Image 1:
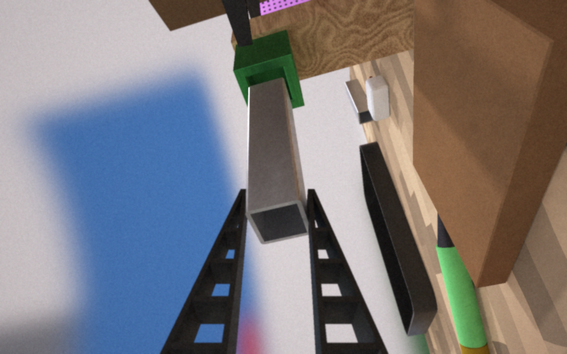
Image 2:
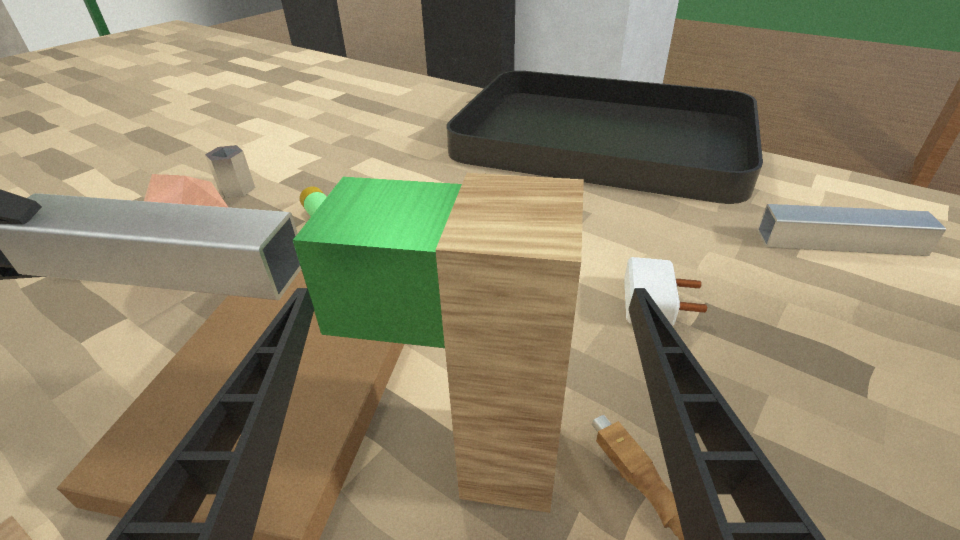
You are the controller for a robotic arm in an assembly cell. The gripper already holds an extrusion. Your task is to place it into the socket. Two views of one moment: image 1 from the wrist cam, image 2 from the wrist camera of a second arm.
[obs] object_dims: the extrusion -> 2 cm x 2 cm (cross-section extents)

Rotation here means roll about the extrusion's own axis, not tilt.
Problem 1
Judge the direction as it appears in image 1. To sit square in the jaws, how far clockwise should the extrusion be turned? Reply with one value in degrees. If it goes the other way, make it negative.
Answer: 15
